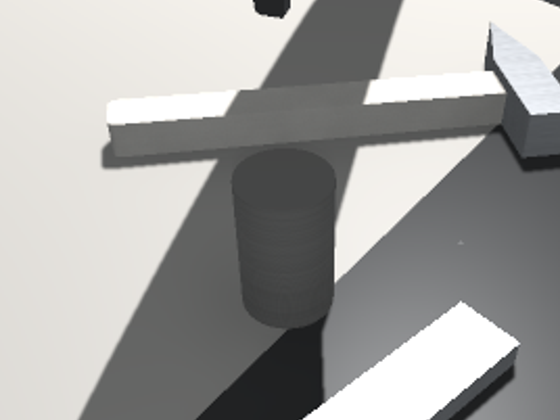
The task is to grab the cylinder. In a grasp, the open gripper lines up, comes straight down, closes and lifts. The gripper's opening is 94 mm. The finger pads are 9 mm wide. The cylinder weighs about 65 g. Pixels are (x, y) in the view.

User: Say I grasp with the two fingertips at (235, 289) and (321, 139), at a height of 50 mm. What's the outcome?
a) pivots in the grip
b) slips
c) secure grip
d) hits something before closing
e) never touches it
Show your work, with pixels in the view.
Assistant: Way in: clear.
The fingers overlap it by 12 mm from their tips.
Width at the pads: 38 mm
Once gripped, the pads press on it head-on.
Weight: about 65 g
Center of mass: (286, 240), 0 mm horizontally from the middle of where it's gripped
The pads can hold that.
Answer: c
